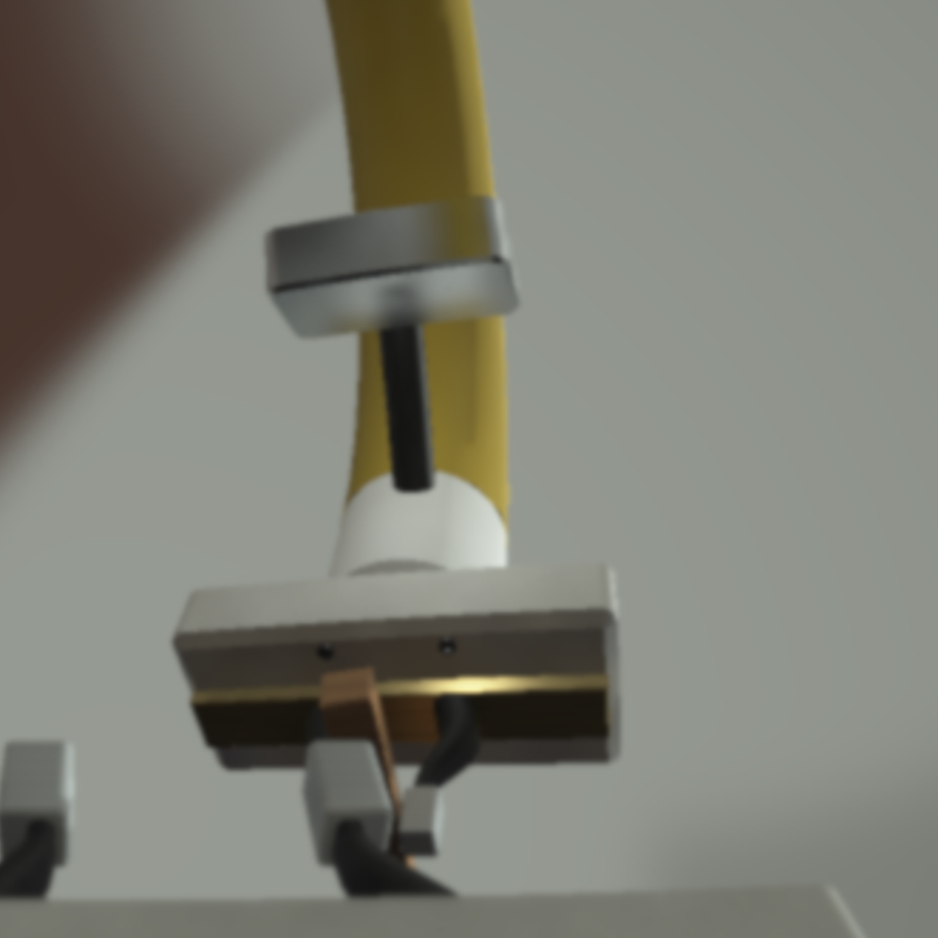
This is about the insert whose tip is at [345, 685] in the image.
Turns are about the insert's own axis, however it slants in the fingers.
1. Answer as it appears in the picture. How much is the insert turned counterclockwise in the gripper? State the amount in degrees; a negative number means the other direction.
8
